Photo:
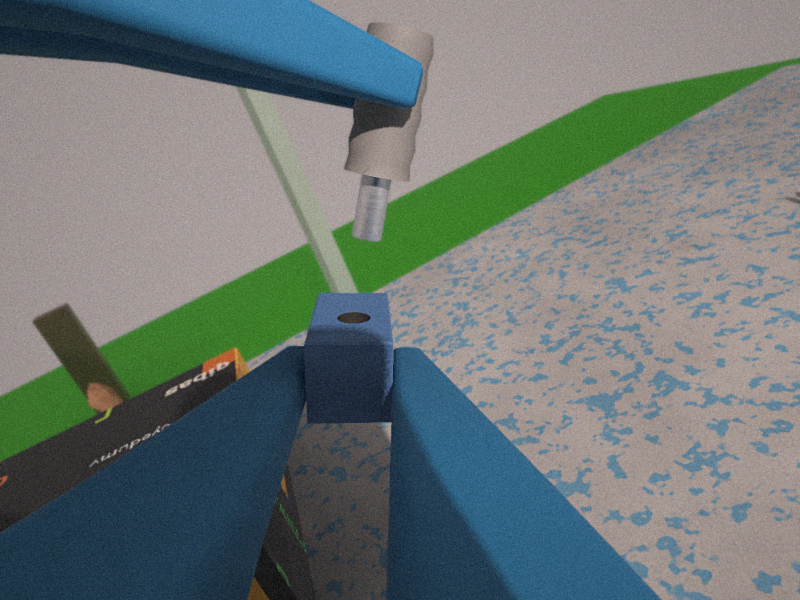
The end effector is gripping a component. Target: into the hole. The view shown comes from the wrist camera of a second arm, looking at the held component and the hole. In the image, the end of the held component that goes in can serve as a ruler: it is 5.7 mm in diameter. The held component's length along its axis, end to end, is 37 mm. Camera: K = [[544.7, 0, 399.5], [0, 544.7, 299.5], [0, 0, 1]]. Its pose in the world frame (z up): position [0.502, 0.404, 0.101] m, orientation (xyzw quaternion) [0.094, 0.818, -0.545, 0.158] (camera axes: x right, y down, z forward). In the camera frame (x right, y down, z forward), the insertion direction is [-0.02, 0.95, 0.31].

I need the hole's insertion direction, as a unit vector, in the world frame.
[0.37, 0.08, -0.92]

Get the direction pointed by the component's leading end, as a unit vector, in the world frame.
[0.52, 0.11, -0.85]

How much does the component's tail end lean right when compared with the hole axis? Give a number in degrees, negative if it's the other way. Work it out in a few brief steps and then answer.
Leading end at (366, 237)
30 mm back along its center line: (394, 72)
If it were straight, that would be at (365, 68)
The difference has a component of 28.6 px right
At about 5.69 px/mm, that's 28.6 / 5.69 = 5.0 mm
Its tail end leans asin(5.0 / 30) = 10° that way, so its leading end points left
Answer: 10

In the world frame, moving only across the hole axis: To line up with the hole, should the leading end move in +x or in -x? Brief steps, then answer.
Move right ≈ -2.5 mm, along [-0.92, -0.09, -0.38]
Move away from the camera ≈ -2.1 mm, along [0.11, -0.99, -0.04]
x: -2.5 × -0.92 + -2.1 × 0.11 = 2.1 mm
Answer: +x

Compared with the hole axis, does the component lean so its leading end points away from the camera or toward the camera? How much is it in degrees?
1° toward

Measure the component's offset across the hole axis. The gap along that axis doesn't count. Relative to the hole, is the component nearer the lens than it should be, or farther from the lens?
Farther

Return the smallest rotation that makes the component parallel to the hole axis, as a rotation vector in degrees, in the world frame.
[-2, 9, 0]

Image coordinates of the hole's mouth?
(353, 317)

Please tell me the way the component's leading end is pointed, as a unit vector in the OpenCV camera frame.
[-0.18, 0.94, 0.28]

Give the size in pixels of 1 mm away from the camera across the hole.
1.7

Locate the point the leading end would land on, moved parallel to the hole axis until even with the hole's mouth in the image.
(366, 314)
